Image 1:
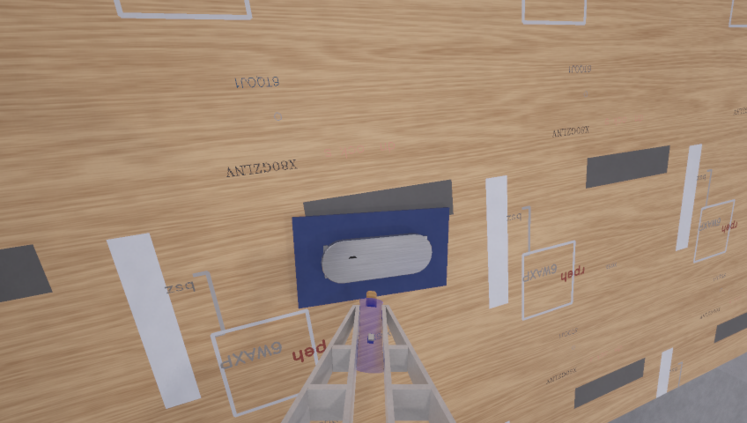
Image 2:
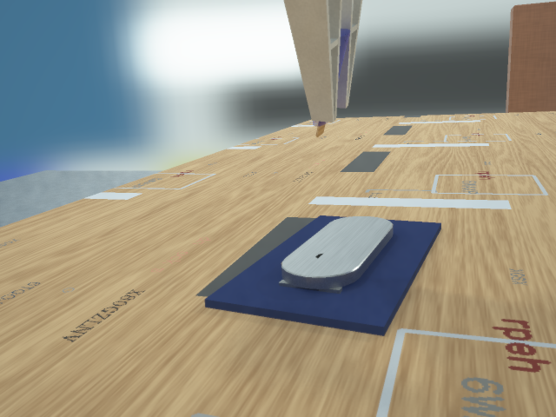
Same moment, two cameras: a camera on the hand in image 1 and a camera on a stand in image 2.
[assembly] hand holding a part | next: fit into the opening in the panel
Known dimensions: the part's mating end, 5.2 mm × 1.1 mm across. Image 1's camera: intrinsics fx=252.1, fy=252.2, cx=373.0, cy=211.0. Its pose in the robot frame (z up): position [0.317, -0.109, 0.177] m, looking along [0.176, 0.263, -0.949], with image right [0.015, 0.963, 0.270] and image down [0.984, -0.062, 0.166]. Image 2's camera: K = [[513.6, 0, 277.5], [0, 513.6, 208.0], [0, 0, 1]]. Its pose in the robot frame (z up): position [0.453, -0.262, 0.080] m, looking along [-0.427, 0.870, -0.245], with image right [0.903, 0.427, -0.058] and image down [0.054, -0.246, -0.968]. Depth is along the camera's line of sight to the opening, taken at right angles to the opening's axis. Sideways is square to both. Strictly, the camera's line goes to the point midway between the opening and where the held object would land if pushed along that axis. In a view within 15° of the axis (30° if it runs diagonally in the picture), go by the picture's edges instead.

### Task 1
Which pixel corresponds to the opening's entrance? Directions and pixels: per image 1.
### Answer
(352, 257)

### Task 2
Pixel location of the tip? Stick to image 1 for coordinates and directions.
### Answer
(371, 291)

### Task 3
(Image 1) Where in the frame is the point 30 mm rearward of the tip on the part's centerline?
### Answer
(370, 346)

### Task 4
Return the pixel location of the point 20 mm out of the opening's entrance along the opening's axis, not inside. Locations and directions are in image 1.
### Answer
(358, 268)

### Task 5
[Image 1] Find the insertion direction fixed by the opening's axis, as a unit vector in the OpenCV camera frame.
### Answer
[-0.27, -0.17, 0.95]

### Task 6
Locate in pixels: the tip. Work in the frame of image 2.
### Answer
(318, 135)

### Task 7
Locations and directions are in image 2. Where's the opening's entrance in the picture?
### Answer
(318, 255)

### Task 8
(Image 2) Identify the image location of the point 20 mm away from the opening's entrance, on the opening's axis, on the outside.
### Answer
(316, 207)

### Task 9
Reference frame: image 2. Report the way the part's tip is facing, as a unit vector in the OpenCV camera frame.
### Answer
[-0.14, 0.79, 0.60]

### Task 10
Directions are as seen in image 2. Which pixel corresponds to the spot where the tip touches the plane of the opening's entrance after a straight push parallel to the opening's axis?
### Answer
(323, 255)

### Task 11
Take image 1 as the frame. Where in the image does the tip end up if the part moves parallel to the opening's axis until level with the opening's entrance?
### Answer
(353, 259)

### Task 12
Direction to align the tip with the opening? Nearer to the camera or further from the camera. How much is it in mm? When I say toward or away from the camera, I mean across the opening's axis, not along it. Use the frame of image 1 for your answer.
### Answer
nearer, 2 mm

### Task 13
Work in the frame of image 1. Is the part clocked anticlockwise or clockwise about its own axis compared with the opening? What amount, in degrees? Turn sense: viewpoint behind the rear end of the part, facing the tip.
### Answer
Can't tell exactly from this view: probably between 30 deg clockwise and 2 deg anticlockwise. I'd look again from closer, or from another side.

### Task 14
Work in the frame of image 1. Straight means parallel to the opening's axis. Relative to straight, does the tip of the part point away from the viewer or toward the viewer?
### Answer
toward

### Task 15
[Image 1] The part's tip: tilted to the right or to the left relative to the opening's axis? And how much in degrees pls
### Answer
right, 23 deg

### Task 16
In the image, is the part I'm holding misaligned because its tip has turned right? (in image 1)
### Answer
Yes
